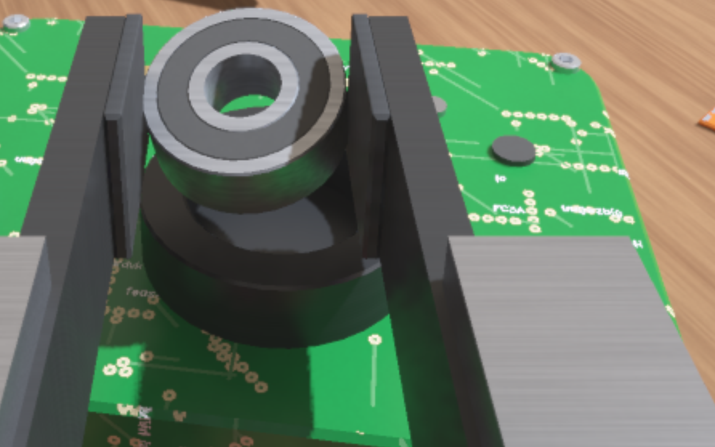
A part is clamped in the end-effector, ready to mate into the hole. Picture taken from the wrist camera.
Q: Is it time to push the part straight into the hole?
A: Not yet. Tilt the part's top 7° to the right and 20° further from the camera, pivoting on its leading end. Shift the part 4 mm to the right and 1 mm further from the camera. Then slide it straight in.
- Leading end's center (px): (251, 125)
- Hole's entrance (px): (280, 184)
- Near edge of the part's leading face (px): (253, 213)
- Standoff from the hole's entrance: 11 mm
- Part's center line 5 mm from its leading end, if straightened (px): (251, 95)
